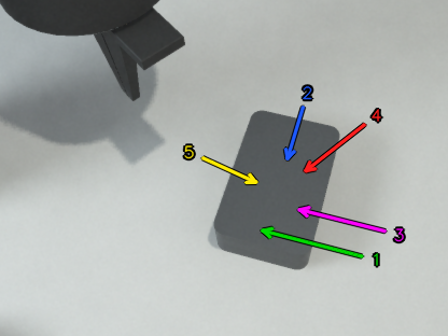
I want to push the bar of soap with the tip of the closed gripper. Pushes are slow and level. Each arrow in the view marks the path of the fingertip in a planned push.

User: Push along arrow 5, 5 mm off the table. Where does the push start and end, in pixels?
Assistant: From [203, 158] to [255, 182]

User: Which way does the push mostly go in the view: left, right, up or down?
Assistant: right

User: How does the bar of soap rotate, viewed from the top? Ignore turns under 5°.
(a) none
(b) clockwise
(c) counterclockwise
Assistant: a
